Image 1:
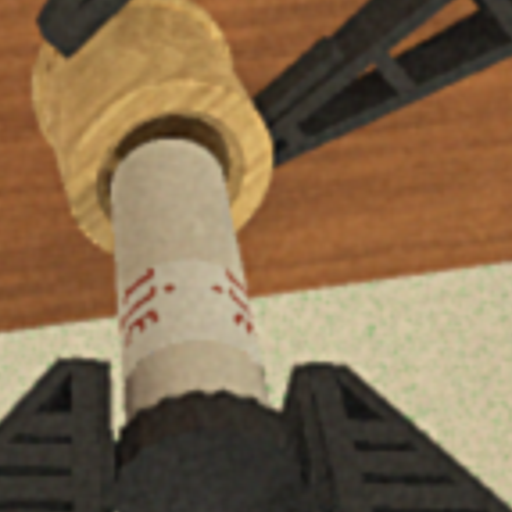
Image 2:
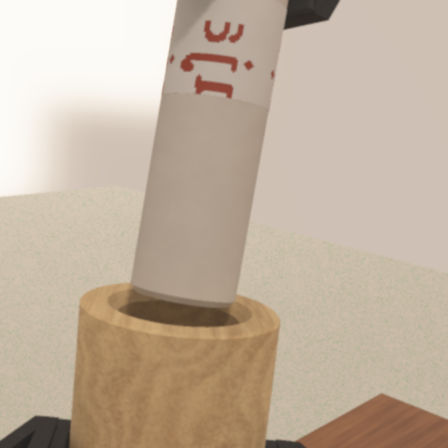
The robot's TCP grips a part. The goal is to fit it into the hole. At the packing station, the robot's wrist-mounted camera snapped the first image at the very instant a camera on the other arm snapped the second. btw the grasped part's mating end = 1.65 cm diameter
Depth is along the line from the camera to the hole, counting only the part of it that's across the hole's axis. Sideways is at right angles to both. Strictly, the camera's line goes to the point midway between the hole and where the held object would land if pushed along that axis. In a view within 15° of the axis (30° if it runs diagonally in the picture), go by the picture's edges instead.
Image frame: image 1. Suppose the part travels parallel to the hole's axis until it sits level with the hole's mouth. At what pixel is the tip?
[165, 180]
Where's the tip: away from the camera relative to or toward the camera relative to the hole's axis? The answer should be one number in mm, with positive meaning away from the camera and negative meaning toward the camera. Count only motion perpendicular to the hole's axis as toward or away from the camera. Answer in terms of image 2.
+0.8
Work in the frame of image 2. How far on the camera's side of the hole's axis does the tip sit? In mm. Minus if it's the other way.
-0.8
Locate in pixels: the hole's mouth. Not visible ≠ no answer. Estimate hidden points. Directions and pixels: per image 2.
[179, 305]
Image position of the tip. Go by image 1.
[166, 184]
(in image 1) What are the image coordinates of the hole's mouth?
[170, 178]
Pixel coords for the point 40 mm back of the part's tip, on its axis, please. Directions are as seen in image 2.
[225, 40]
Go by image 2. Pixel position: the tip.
[181, 297]
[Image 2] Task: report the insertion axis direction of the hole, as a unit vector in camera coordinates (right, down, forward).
[-0.08, 0.98, 0.19]
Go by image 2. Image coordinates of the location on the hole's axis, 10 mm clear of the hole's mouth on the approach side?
[185, 242]
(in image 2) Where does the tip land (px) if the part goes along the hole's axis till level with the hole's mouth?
[180, 304]
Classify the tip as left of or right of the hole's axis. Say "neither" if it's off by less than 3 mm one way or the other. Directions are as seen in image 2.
neither
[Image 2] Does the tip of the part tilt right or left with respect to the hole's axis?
left
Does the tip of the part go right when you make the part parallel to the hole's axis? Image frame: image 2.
yes
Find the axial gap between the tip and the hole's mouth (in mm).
1.1 mm
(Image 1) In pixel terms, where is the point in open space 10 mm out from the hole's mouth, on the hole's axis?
[185, 213]
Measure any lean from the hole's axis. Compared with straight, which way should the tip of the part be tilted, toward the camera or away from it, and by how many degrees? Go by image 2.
Away from the camera, 7°
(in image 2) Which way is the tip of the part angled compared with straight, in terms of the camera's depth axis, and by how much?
Toward the camera, 7°
